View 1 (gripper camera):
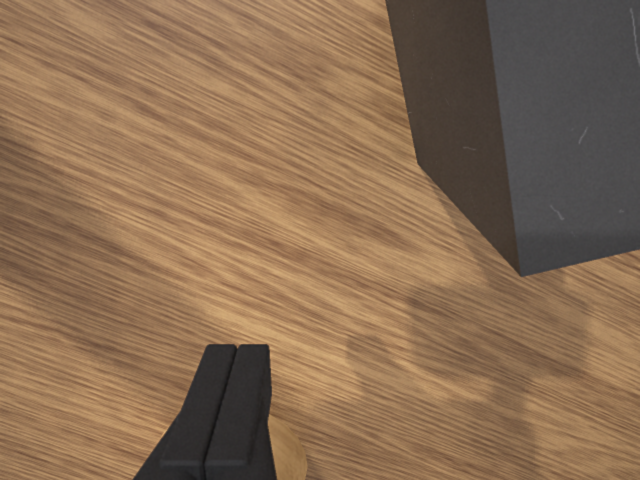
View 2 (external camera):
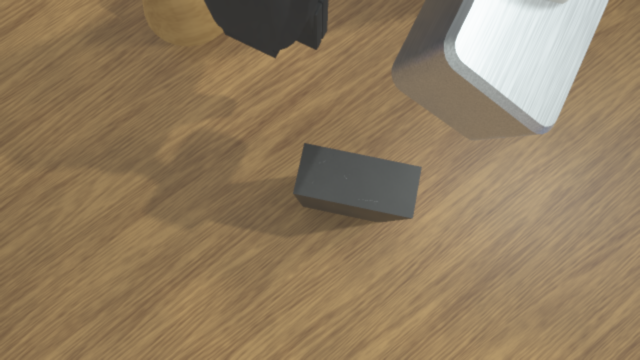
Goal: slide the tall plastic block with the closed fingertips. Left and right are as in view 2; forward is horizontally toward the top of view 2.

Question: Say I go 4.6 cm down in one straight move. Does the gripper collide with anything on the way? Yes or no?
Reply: No
